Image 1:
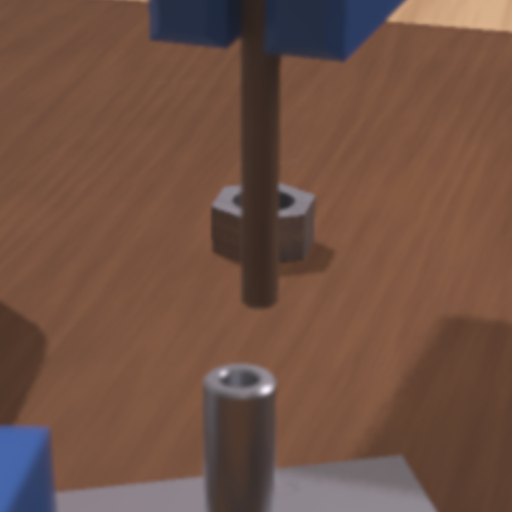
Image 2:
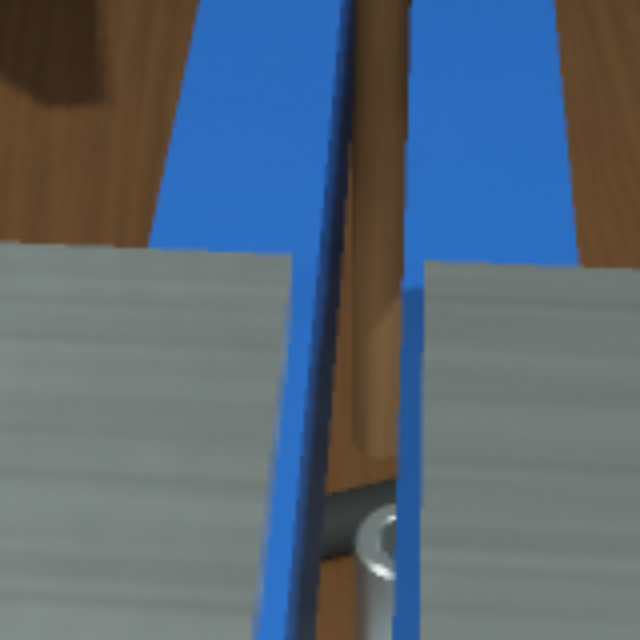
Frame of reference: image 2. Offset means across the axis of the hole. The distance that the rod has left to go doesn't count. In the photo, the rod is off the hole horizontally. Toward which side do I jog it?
The right side
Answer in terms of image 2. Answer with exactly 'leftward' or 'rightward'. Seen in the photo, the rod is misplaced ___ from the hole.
leftward
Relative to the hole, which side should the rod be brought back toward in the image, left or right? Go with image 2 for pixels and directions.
Right
